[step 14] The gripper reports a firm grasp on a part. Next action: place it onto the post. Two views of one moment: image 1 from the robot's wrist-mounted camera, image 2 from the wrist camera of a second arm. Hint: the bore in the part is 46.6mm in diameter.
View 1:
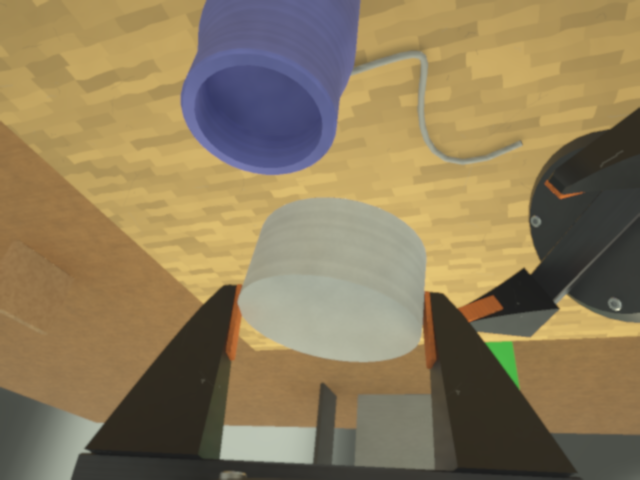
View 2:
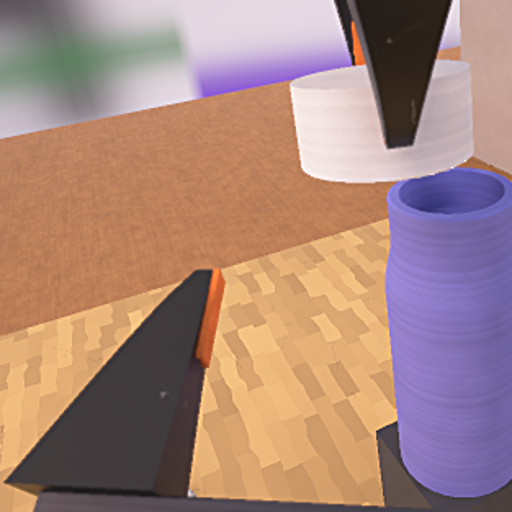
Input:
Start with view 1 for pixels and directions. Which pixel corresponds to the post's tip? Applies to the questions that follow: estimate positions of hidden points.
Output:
(258, 122)
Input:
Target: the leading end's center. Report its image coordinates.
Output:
(341, 252)
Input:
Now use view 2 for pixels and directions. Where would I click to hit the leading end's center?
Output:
(386, 156)
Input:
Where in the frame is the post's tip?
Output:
(450, 190)
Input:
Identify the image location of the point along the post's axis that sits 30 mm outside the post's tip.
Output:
(448, 108)
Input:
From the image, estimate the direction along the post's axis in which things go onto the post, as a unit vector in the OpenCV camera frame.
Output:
[0.10, 0.90, 0.43]
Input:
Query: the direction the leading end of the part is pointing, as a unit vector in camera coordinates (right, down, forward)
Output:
[0.11, 0.93, 0.34]
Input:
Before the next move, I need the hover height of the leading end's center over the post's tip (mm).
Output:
26.2 mm
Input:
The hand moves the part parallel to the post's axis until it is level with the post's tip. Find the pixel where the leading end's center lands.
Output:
(393, 235)
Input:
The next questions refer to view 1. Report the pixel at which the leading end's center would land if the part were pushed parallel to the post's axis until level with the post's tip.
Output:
(346, 187)
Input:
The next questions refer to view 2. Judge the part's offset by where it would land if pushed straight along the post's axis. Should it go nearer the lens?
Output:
No
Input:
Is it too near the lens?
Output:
Yes
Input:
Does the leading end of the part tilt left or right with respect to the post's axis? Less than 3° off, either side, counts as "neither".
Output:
neither
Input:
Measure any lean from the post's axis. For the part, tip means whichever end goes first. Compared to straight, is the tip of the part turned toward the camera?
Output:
Yes
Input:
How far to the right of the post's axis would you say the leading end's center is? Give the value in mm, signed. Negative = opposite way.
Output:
-19.9
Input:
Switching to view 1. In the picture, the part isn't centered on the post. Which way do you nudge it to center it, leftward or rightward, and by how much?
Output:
Leftward, 30.4 mm
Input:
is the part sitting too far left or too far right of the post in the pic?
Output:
too far right
